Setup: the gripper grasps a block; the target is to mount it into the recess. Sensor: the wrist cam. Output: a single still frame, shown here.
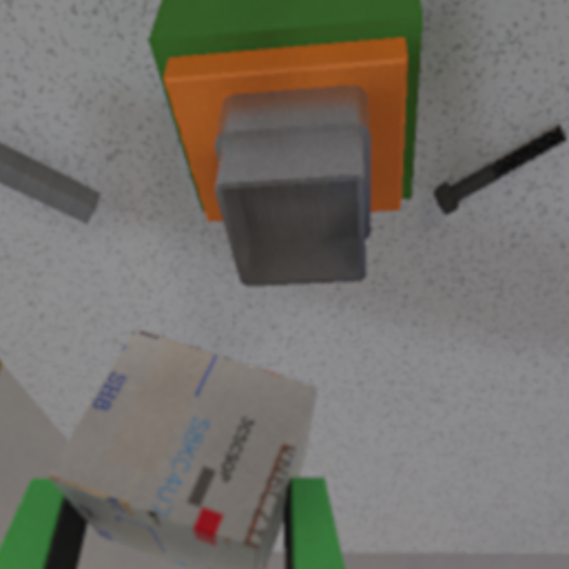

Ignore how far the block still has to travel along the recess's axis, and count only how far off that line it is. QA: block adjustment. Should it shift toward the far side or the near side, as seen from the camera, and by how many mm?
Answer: Far side, 14.4 mm
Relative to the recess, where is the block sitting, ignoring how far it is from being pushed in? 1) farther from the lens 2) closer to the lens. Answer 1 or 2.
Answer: 2
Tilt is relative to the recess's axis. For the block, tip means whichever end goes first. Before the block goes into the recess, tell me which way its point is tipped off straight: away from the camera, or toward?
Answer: Toward
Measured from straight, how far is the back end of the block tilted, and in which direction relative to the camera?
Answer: 4°, away from the camera
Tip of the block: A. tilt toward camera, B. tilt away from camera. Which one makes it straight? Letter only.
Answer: B
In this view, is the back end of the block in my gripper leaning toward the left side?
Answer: Yes
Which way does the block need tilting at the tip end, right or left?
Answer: Left
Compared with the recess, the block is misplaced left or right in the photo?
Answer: Left
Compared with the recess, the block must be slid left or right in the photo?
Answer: Right
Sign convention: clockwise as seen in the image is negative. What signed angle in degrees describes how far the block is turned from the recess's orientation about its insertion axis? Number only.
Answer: -10
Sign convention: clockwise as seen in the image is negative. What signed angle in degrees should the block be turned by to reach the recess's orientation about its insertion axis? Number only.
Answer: 10
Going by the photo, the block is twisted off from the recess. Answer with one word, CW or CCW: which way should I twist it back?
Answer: CCW
